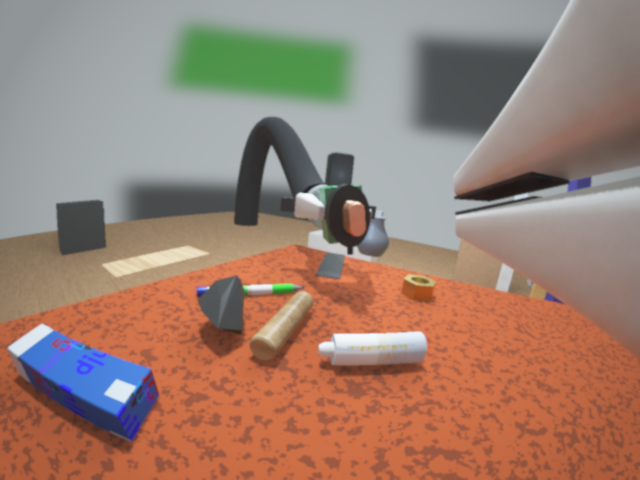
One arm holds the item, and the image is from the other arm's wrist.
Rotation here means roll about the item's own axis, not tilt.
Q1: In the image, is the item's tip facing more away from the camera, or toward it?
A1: Toward

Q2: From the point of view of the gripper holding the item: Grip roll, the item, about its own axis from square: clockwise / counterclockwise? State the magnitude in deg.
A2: Clockwise, 11°

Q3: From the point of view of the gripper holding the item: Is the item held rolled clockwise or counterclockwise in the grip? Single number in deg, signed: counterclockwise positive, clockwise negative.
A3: -11
